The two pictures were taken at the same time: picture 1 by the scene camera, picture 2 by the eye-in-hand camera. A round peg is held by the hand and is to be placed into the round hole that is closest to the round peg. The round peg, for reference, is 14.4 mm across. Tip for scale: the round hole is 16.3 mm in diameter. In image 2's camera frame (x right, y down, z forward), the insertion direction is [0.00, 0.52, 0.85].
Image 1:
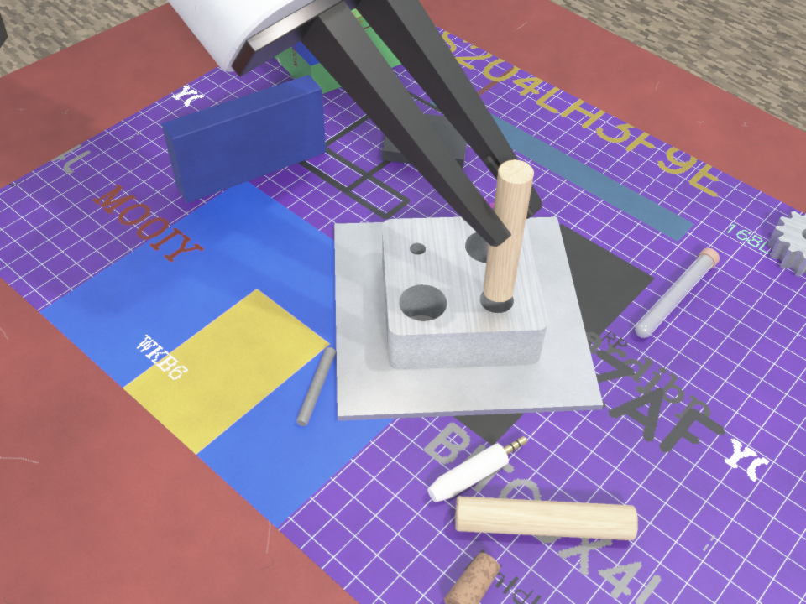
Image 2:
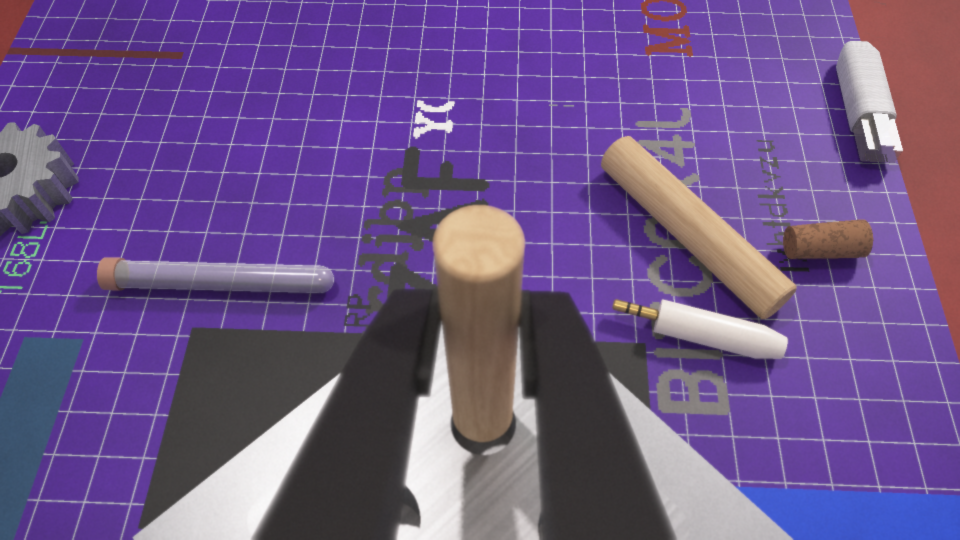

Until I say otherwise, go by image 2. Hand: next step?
It's lined up and straight, so push it straight in.
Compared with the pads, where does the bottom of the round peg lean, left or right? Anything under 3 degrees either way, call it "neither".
neither
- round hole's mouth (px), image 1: (496, 299)
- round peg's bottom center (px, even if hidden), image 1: (498, 291)
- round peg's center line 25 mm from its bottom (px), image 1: (503, 254)
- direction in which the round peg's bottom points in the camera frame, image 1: [-0.02, 0.65, 0.76]
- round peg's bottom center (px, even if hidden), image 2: (482, 413)
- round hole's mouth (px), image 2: (483, 422)
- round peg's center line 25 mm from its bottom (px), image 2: (481, 370)
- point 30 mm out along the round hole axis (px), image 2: (482, 373)
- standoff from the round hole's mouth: 6.1 mm
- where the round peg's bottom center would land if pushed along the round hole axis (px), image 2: (482, 422)
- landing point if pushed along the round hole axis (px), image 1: (496, 299)
